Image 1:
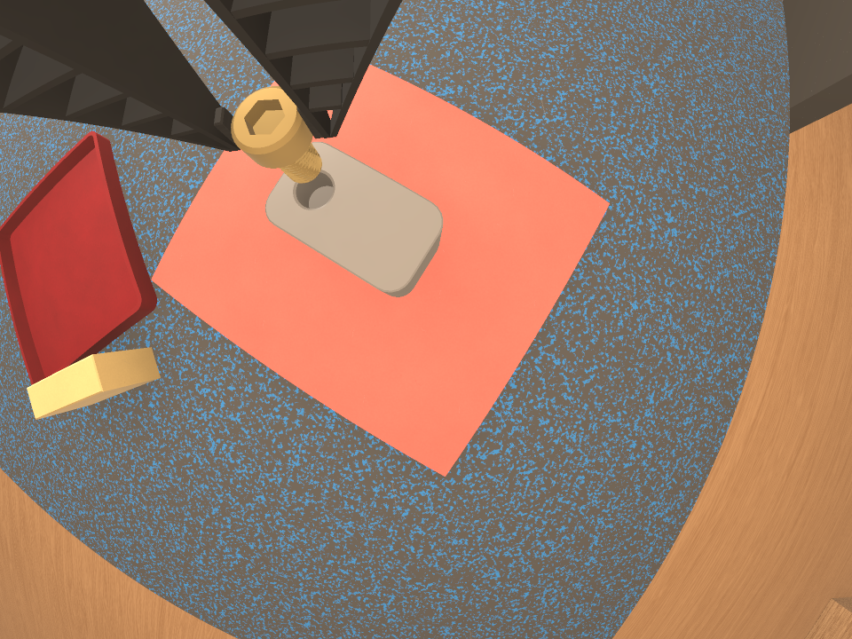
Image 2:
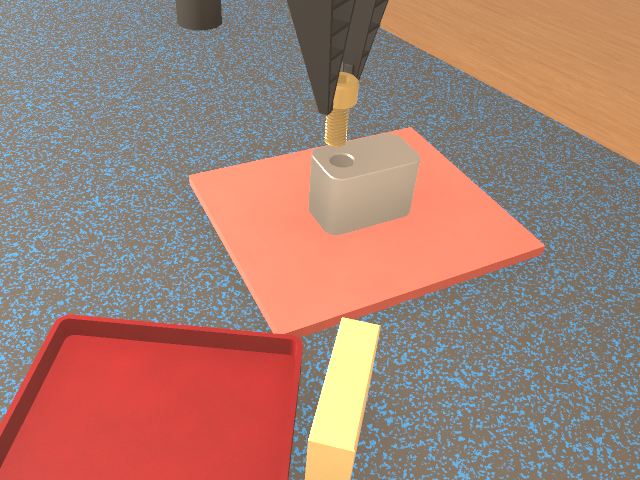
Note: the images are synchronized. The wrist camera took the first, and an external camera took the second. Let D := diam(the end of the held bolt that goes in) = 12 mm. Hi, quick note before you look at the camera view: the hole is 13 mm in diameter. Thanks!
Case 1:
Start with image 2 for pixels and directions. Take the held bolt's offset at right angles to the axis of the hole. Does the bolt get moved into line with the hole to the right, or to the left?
right
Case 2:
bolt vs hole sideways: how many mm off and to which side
4 mm, left
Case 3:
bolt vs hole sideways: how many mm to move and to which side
4 mm, right
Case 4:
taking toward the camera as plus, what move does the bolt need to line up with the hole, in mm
+2 mm
